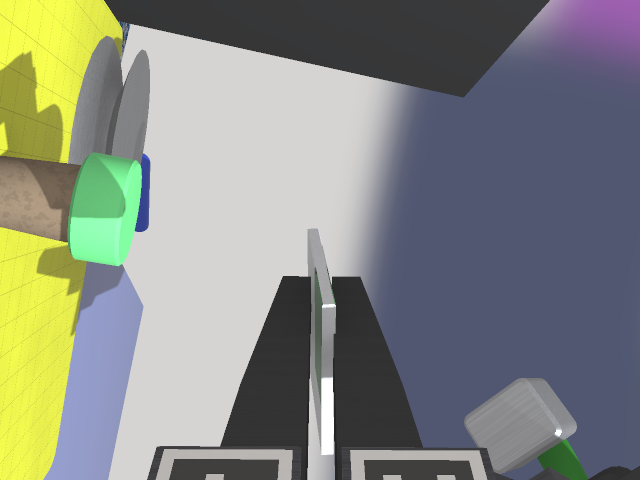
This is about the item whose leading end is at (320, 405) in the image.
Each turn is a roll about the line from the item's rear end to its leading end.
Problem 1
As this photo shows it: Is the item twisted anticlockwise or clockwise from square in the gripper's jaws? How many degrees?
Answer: Anticlockwise, 6°

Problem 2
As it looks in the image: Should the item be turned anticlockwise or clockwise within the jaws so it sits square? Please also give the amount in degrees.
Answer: Clockwise, 6°

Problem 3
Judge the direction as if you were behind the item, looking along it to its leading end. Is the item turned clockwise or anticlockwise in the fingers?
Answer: Anticlockwise
